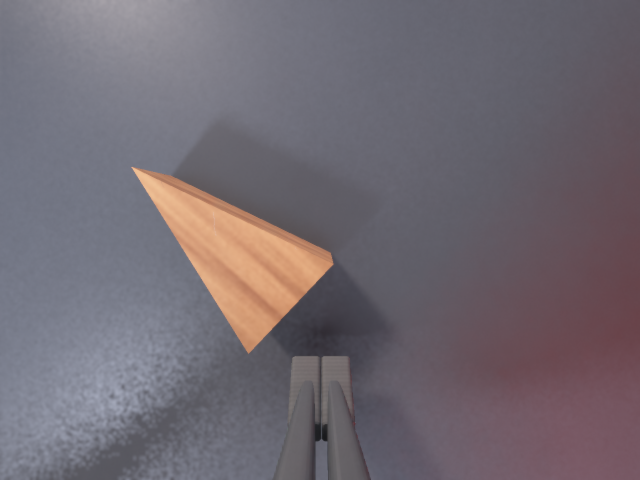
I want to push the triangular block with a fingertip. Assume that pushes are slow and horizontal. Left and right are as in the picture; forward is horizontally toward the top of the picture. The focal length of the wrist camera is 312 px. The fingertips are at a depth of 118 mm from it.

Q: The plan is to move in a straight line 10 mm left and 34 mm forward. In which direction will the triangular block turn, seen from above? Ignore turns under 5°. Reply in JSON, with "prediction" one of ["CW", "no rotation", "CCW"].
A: {"prediction": "CCW"}

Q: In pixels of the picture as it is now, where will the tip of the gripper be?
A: (294, 277)

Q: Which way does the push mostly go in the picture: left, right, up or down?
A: up

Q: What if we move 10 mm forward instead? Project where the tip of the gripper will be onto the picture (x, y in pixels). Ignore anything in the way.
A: (321, 340)
